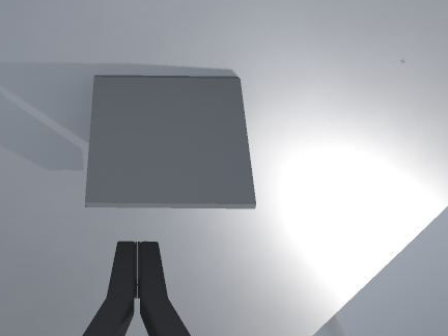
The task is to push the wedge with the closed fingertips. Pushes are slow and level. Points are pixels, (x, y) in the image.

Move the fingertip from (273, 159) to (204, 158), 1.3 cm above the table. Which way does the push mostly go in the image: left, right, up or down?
left

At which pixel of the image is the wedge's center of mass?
(166, 141)

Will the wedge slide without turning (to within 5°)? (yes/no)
no
